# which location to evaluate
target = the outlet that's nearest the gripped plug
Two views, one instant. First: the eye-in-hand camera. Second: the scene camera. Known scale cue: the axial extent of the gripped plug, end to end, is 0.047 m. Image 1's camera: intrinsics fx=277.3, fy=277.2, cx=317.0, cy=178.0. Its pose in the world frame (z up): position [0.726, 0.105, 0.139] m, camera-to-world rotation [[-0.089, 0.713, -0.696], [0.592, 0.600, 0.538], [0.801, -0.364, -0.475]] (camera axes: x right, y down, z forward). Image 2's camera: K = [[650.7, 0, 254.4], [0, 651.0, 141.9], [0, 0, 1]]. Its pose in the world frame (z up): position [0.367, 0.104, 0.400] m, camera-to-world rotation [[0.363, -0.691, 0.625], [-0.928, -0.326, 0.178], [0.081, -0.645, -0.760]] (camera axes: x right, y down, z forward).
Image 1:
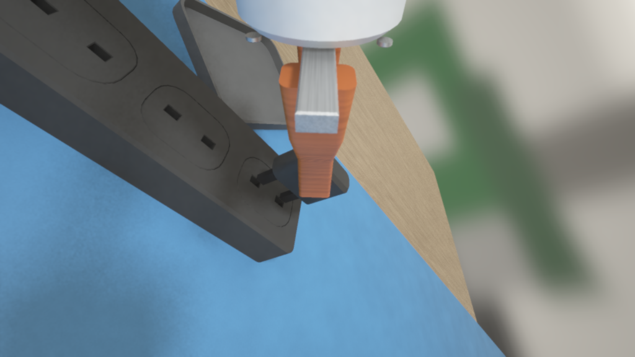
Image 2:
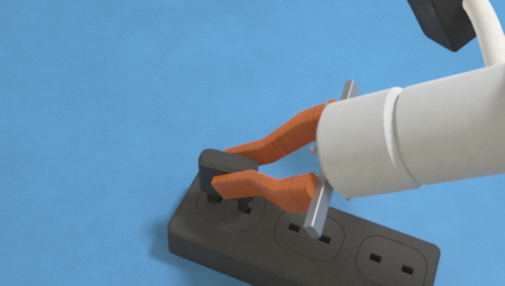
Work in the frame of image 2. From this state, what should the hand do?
Tilt the gripped plug's back end 3 degrees right and 3 degrees to the near side, pivoting on its tip. Twist it 5 degrees clockwise, as seen from its back end. Shift the gripped plug 2.2 mm right and 1.9 mm to the far side. Then push it straight in.
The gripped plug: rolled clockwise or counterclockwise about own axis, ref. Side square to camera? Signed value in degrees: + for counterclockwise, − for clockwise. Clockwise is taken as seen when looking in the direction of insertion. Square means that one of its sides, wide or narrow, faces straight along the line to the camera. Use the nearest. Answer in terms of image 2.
-17
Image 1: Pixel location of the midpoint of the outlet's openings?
(267,191)
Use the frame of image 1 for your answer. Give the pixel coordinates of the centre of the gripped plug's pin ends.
(271,189)
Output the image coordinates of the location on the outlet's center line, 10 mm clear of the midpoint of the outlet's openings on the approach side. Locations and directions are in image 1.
(279,186)
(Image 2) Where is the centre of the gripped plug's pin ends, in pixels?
(227,205)
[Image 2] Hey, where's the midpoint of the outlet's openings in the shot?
(231,204)
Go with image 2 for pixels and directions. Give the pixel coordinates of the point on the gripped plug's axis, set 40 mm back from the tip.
(228,166)
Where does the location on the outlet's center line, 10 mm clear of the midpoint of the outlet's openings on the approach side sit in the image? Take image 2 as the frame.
(231,195)
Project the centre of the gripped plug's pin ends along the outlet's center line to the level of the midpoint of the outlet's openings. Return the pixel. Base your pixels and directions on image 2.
(227,206)
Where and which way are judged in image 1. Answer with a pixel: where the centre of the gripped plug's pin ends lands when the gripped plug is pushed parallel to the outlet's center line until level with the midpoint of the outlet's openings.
(270,190)
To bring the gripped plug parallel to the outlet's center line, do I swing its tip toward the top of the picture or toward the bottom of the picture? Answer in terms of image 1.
Down
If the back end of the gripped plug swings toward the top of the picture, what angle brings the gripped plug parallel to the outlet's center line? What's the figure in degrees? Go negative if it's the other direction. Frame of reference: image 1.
4
